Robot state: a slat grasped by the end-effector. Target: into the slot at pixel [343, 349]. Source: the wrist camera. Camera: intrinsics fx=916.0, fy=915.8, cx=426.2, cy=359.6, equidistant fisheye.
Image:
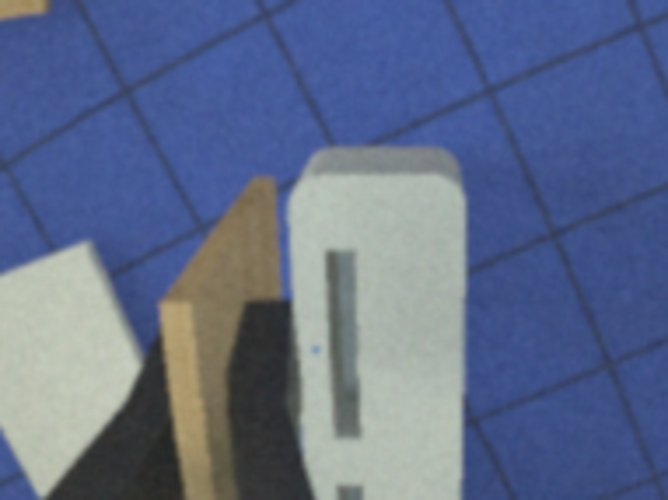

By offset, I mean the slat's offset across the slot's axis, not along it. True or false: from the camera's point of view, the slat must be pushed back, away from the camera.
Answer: True

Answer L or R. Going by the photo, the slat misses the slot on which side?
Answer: L
